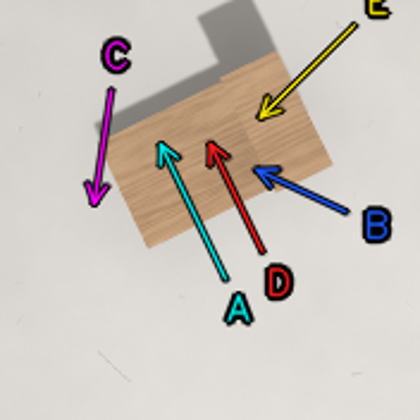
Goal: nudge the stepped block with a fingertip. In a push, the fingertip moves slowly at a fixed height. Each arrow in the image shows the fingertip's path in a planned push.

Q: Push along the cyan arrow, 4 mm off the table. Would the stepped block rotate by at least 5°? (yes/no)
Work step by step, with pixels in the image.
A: The push goes from (225, 279) to (161, 144).
In the image, it goes mostly up.
The center of mass is at (239, 138).
The push's line passes left of the center of mass.
Pushing up, left of the center of mass, turns it clockwise.
Answer: yes
